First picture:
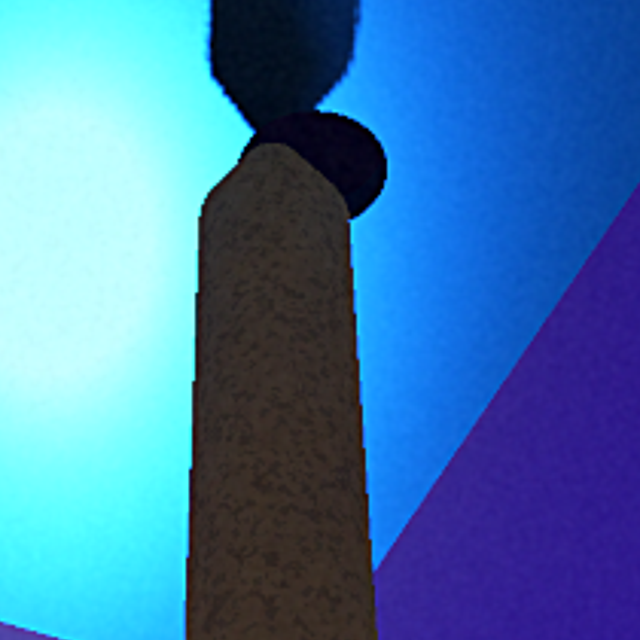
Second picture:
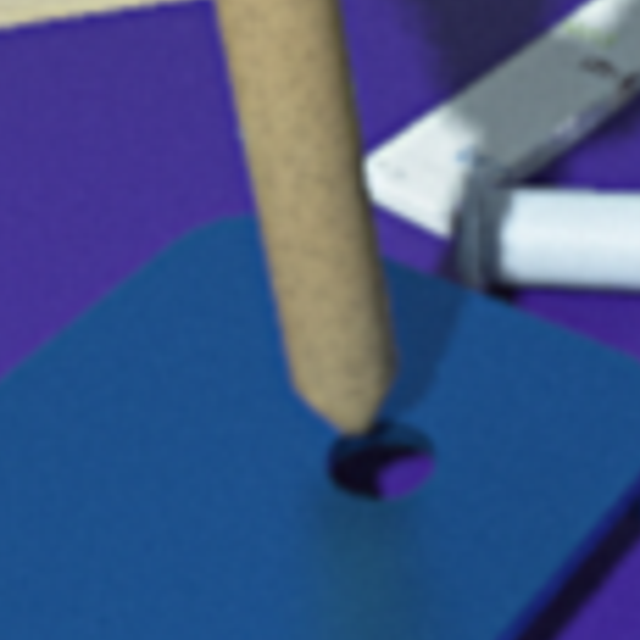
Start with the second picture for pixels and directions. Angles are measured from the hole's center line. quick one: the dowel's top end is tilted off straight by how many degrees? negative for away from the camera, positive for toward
-2°
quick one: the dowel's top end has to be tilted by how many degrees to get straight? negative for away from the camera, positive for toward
+2°
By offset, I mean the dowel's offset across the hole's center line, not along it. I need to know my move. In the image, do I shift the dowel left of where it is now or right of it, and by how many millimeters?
Right of it, 2 mm
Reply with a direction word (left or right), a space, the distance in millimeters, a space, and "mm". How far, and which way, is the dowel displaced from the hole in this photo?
left 2 mm
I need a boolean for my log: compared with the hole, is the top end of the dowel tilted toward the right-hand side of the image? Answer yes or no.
no
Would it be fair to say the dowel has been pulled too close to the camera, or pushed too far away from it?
pushed
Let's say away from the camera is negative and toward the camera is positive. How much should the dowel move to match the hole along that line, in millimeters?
+4 mm
